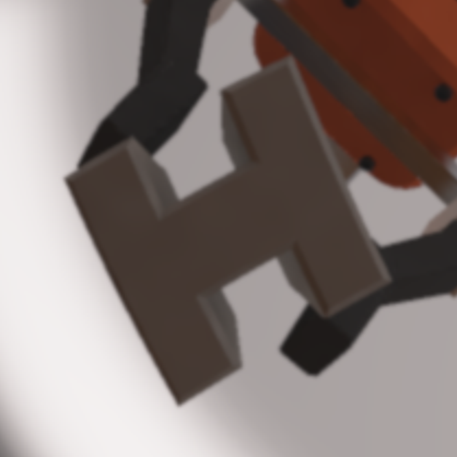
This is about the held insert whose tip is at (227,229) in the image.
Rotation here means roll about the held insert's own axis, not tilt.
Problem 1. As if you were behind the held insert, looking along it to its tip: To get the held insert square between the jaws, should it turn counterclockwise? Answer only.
No
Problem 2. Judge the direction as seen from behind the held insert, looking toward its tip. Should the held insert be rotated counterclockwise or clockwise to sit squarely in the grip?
Clockwise
